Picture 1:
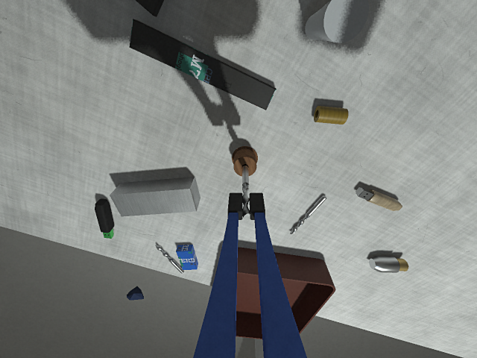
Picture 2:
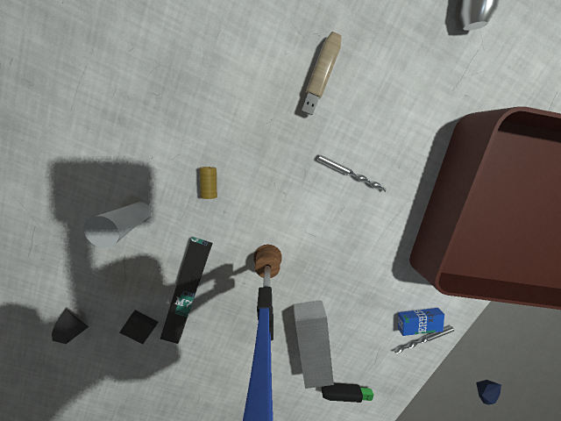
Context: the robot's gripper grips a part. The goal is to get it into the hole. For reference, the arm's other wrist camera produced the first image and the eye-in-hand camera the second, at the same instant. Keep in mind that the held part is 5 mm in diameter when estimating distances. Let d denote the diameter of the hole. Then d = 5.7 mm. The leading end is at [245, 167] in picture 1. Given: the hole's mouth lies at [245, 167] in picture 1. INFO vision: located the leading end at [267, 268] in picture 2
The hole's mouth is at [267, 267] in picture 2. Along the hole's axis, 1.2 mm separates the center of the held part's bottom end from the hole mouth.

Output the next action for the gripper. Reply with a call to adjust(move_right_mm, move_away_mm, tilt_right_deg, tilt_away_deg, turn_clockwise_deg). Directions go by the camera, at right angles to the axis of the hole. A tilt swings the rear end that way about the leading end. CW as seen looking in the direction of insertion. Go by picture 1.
adjust(-0.2, 0.0, 0, 0, 0)
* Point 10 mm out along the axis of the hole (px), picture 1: [245, 173]
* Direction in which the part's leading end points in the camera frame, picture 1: [0.02, -0.53, 0.85]
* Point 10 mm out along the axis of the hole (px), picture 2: [267, 274]
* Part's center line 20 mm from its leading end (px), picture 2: [266, 283]
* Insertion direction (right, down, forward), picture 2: [-0.03, -0.28, 0.96]
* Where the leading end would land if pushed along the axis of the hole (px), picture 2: [267, 267]
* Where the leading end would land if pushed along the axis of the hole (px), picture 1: [245, 167]
